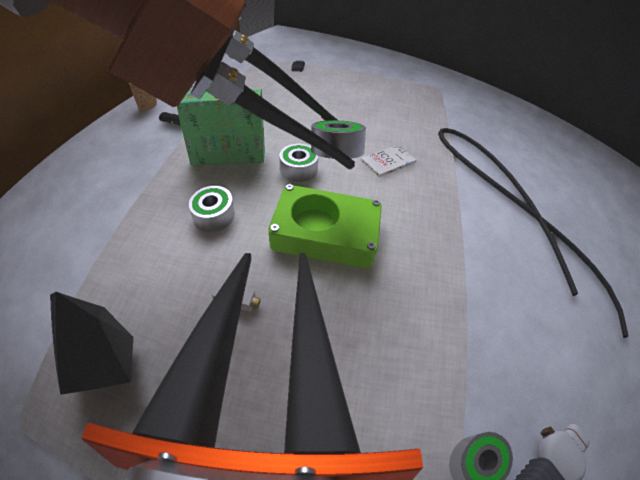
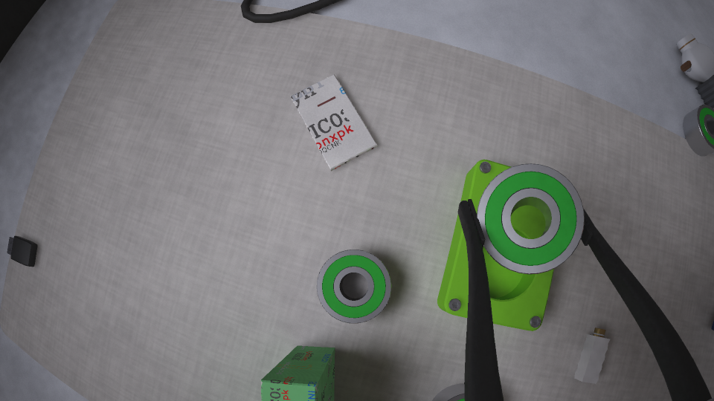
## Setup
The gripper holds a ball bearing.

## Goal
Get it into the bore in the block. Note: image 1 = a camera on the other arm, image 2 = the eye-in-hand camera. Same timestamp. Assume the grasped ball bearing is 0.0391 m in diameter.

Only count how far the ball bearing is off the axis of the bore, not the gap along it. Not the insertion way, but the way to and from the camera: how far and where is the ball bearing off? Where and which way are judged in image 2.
7 mm too close to the camera

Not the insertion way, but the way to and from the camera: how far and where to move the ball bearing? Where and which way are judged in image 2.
7 mm farther from the camera

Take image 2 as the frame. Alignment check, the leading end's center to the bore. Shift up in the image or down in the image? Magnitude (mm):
down, 15 mm

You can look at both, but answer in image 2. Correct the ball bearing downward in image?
Yes

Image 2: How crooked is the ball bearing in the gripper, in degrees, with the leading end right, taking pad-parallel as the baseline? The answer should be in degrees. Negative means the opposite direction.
20

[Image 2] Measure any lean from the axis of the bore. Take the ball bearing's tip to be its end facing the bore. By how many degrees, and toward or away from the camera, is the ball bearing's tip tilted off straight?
19 degrees, away from the camera.

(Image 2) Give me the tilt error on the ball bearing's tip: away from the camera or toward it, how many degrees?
Away from the camera, 19°
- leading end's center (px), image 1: (337, 150)
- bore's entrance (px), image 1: (315, 211)
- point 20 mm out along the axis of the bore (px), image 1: (316, 194)
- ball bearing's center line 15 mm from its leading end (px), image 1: (338, 130)
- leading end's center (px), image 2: (527, 223)
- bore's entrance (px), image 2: (504, 263)
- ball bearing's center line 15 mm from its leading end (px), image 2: (530, 219)
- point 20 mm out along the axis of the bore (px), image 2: (518, 261)
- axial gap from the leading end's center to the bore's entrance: 55 mm
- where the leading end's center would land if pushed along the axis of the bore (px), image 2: (486, 237)
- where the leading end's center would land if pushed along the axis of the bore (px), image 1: (331, 202)
